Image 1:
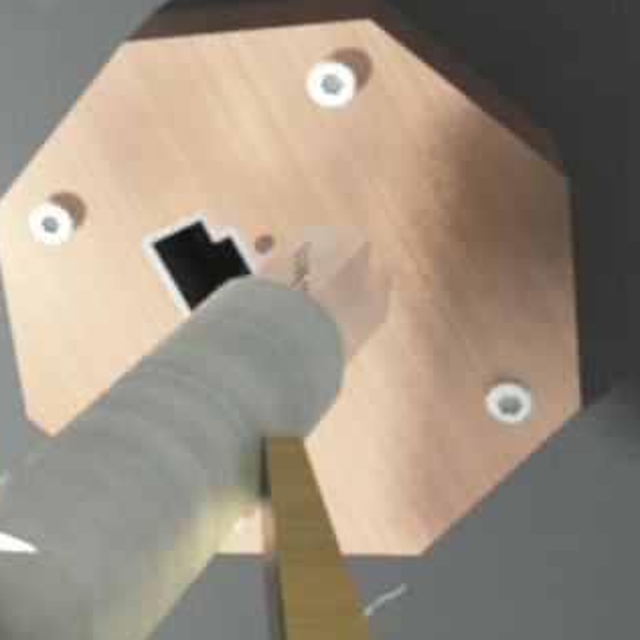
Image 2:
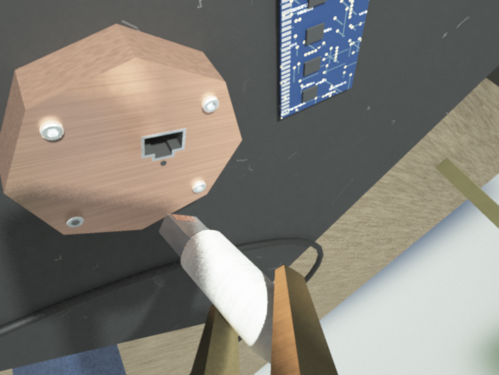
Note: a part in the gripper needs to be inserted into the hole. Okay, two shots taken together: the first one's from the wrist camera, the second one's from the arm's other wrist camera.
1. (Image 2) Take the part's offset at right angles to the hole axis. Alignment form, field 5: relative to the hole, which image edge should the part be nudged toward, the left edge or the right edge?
Right edge

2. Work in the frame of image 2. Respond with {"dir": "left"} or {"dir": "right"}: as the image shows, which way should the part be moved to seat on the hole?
{"dir": "right"}

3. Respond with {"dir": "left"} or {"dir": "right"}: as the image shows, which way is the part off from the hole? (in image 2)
{"dir": "left"}

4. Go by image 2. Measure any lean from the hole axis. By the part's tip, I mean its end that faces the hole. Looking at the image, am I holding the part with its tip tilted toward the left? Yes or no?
Yes

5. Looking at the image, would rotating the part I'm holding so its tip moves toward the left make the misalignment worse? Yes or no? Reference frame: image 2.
Yes

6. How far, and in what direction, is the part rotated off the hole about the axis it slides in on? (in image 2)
30 degrees clockwise

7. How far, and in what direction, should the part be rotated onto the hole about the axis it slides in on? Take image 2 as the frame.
30 degrees counterclockwise

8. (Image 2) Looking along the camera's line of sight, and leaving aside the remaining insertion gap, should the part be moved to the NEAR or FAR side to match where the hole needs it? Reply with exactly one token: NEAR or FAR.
NEAR

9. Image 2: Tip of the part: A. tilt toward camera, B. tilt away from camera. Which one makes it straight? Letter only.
A

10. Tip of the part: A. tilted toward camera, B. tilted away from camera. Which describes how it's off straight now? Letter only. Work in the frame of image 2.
B
